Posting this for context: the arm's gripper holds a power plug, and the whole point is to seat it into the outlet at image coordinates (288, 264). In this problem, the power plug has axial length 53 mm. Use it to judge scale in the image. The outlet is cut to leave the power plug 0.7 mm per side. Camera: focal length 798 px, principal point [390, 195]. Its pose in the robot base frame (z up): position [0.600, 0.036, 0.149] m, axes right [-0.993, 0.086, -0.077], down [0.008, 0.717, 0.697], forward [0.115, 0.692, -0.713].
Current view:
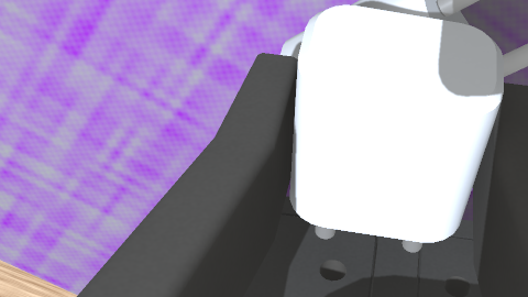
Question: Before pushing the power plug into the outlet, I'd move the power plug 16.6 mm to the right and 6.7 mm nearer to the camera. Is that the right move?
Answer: Not yet. That move goes the wrong way. Swing the power plug's rear end 5.9° further from the camera, pivoting on its leading end. Move the power plug 16.6 mm to the left and 6.7 mm nearer to the camera. Then slide it straight in.
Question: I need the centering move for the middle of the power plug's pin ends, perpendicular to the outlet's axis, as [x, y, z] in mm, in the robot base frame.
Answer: [15.8, -3.1, 7.9]
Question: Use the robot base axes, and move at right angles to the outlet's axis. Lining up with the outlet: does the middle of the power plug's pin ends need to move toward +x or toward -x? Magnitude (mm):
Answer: 15.8 mm +x
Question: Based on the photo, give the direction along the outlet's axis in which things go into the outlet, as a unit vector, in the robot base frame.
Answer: [0.20, 0.98, 0.00]
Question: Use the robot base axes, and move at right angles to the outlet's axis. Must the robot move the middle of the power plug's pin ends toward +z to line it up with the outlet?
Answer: Yes
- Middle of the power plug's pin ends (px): [368, 238]
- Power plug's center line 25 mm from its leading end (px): [383, 163]
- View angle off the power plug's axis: 36.4°
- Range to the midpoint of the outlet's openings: 17.1 cm
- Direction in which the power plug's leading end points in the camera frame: [-0.13, 0.63, 0.77]
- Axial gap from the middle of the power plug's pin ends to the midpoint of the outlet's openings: 2.6 mm
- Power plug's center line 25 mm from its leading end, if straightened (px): [380, 153]
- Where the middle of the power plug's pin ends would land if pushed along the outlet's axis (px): [367, 246]
